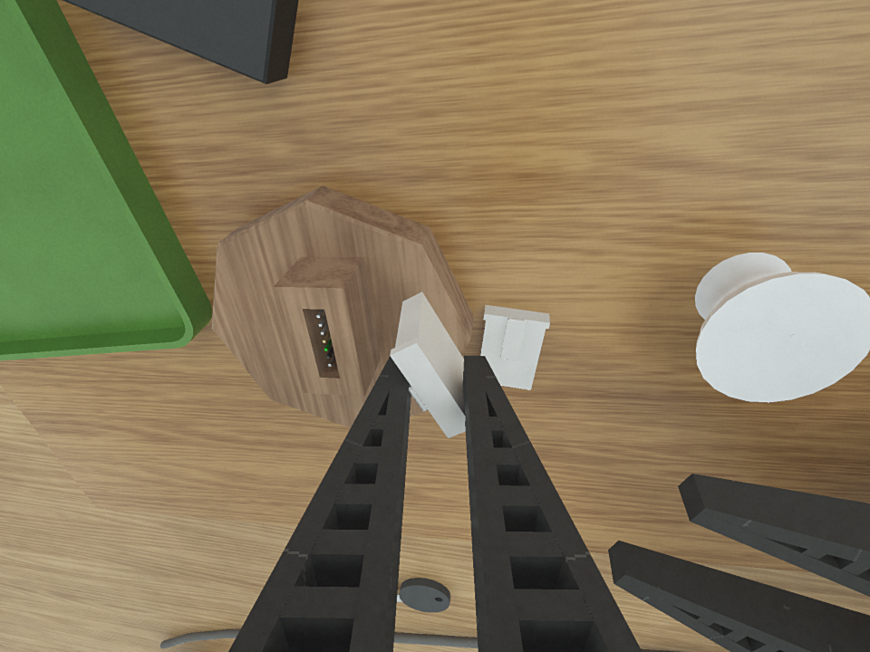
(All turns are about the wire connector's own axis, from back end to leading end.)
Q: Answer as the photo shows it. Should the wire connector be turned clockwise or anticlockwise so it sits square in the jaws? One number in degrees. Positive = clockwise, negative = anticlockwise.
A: 29

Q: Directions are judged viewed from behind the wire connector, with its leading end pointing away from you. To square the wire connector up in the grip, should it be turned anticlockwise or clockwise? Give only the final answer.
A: clockwise

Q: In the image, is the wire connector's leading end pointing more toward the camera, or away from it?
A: away
